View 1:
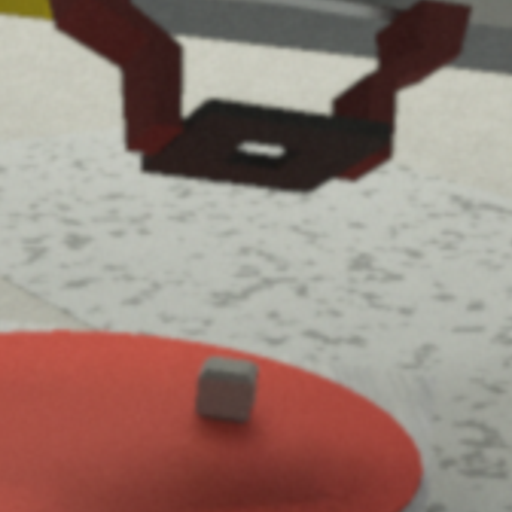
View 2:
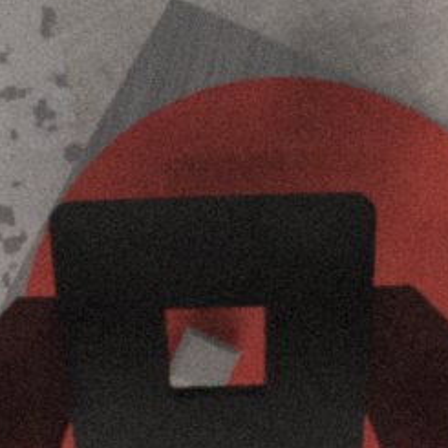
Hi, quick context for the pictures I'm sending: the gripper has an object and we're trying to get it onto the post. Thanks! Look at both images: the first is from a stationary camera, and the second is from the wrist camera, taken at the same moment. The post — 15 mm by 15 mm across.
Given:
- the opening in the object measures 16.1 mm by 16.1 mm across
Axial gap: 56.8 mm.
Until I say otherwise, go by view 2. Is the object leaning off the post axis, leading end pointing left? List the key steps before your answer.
Leading end at (216, 343)
10 mm back along its center line: (217, 370)
If it were straight, that would be at (223, 336)
The difference has a component of 5.7 px left
At about 6.46 px/mm, that's 5.7 / 6.46 = 0.9 mm
Its tail end leans asin(0.9 / 10) = 5° that way, so its leading end points right
So: no
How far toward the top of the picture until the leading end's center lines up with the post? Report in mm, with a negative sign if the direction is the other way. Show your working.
Leading end at (216, 343), post at (203, 364)
Gap along the axis ≈ 56.8 mm
Pushed straight on, it lands at (190, 367)
Its miss has a component of 3.1 px toward the bottom of the picture
Scale that way ≈ 4.02 px/mm
Offset = 3.1 / 4.02 = 0.8 mm
So: 0.8
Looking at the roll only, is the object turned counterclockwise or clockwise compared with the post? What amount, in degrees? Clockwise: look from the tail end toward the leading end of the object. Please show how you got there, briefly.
Across its leading end, its midline runs from (67, 346) to (365, 337)
Matched to the post, that would run from (77, 280) to (344, 399)
So it's rolled about 28° counterclockwise
So: counterclockwise, 28°
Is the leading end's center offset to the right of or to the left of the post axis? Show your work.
Leading end at (216, 343), post at (203, 364)
Gap along the axis ≈ 56.8 mm
Pushed straight on, it lands at (190, 367)
Its miss has a component of 13.3 px left
Scale that way ≈ 4.03 px/mm
Offset = 13.3 / 4.03 = 3.3 mm
So: left
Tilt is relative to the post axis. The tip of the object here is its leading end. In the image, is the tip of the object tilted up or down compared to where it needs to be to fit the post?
up
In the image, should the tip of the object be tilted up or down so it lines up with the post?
down
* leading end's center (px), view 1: (262, 157)
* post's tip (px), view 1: (229, 365)
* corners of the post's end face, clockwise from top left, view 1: (212, 356), (252, 361), (247, 374), (206, 368)
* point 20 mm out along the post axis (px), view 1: (236, 294)
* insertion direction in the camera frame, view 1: [-0.08, 0.93, 0.37]
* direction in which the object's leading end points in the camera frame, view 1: [-0.02, 0.99, -0.16]
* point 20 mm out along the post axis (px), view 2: (212, 357)
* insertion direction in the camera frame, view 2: [-0.08, 0.24, 0.97]
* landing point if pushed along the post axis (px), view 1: (240, 363)
